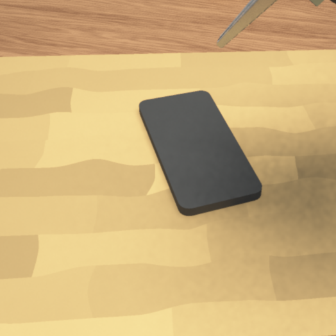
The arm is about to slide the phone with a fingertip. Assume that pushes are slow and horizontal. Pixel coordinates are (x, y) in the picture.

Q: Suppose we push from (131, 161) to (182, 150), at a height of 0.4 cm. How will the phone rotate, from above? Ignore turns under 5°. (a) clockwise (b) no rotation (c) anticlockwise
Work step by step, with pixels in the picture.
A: In the picture, it goes mostly right.
The center of mass is at (195, 146).
The push's line passes through the center of mass.
Pushing right, through the center of mass, slides it with almost no turn.
Answer: b
